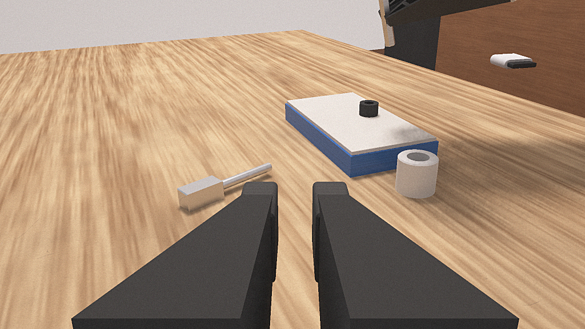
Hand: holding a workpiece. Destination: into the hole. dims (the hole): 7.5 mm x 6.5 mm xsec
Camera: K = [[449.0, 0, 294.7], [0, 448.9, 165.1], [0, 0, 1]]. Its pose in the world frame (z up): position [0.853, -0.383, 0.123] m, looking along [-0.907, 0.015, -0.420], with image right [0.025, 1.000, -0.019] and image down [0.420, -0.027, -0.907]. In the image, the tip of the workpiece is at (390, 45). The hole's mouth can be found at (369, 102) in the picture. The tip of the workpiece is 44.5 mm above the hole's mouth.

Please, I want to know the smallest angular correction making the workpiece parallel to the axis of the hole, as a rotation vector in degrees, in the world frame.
[-13, -3, 0]

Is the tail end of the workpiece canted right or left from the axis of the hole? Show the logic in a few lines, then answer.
Tip at (390, 45)
20 mm back along its center line: (385, 13)
If it were straight, that would be at (392, 12)
The difference has a component of 6.7 px left
At about 1.63 px/mm, that's 6.7 / 1.63 = 4.1 mm
Its tail end leans asin(4.1 / 20) = 12° that way, so its tip points right
Answer: Left

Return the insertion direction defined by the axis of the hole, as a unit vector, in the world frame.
[0.00, 0.00, -1.00]

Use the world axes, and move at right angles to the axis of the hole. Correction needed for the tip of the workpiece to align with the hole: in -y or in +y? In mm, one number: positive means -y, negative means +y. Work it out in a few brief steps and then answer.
Move right ≈ -12.0 mm, along [0.21, 0.98, 0.00]
Move away from the camera ≈ 19.7 mm, along [-0.98, 0.21, 0.00]
y: -12.0 × 0.98 + 19.7 × 0.21 = -7.6 mm
Answer: 7.6

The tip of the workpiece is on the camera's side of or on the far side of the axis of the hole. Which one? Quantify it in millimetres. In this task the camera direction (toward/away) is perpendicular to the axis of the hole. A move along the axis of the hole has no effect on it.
Can't tell exactly from this view: probably between 27.0 mm to the camera's side and 16.0 mm to the camera's side. A closer look or another angle would help.

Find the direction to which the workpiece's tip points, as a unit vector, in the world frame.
[-0.05, 0.22, -0.97]

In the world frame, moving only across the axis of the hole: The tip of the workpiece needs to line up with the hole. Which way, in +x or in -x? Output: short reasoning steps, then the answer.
Move right ≈ -12.0 mm, along [0.21, 0.98, 0.00]
Move away from the camera ≈ 19.7 mm, along [-0.98, 0.21, 0.00]
x: -12.0 × 0.21 + 19.7 × -0.98 = -21.8 mm
Answer: -x

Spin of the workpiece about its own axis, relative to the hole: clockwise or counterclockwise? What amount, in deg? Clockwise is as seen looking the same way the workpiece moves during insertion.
Unclear from this view: probably between 19 deg clockwise and 25 deg counterclockwise. I'd look again from closer, or from another side.

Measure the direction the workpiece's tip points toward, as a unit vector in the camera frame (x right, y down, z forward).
[0.24, 0.86, 0.46]

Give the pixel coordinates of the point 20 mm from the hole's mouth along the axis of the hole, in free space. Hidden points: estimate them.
(370, 75)

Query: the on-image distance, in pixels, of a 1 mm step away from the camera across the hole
0.4

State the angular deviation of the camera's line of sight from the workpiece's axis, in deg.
75 deg

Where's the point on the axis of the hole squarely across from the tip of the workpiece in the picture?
(372, 40)

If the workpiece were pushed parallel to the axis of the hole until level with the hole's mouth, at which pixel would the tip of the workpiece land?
(385, 111)
